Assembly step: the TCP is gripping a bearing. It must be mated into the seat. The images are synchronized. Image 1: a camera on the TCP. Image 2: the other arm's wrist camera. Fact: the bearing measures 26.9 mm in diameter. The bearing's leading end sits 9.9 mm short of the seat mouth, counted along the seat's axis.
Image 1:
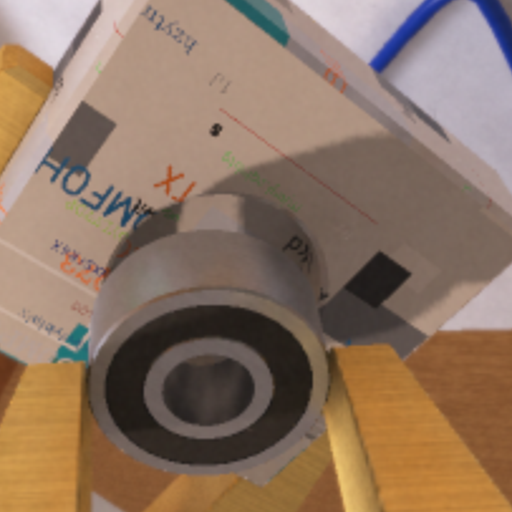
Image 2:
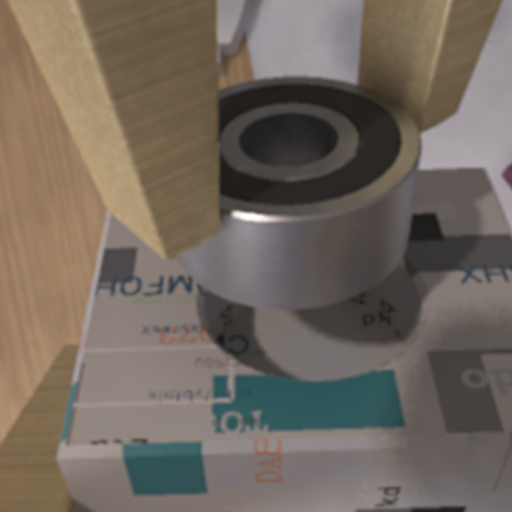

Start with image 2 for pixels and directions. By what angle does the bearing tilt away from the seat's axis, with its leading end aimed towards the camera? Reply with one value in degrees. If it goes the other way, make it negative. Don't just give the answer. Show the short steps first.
Leading end at (289, 228)
10 mm back along its center line: (288, 148)
If it were straight, that would be at (290, 147)
The difference has a component of 1.5 px nearer to the camera
At about 5.04 px/mm, that's 1.5 / 5.04 = 0.3 mm
Its rear end leans asin(0.3 / 10) = 2° that way, so its leading end points further from the camera
So: -2
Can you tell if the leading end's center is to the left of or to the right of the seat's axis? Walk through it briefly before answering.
Leading end at (289, 228), seat at (312, 296)
Gap along the axis ≈ 9.9 mm
Pushed straight in, it lands at (288, 295)
Its miss has a component of 23.3 px to the left
Scale that way ≈ 8.0 px/mm
Offset = 23.3 / 8.0 = 2.9 mm
So: left
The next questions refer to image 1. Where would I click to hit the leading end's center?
(203, 331)
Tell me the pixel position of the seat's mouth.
(214, 297)
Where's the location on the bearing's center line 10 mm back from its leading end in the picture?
(207, 385)
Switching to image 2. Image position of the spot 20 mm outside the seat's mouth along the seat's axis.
(318, 146)
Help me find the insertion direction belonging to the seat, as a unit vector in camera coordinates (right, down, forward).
[0.03, 0.64, 0.77]
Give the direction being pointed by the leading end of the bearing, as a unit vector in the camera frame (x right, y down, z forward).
[0.05, 0.62, 0.78]
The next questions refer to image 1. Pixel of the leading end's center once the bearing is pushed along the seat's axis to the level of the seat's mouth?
(197, 284)
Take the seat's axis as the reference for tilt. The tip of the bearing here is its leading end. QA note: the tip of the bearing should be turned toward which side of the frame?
Left
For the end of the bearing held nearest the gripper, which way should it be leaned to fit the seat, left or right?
right
